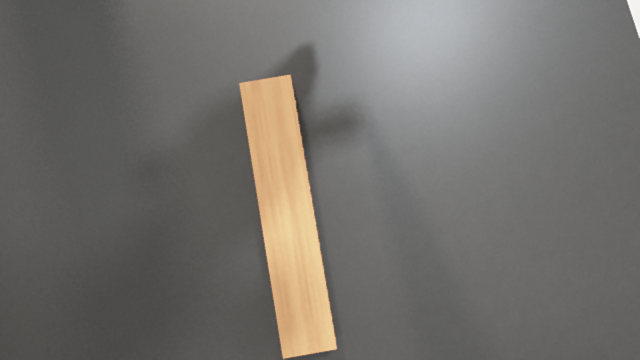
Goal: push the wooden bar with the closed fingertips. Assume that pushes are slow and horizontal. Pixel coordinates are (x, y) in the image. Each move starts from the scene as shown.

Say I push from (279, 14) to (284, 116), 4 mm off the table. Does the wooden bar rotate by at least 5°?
No.

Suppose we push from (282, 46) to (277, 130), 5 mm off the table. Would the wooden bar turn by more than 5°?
No.
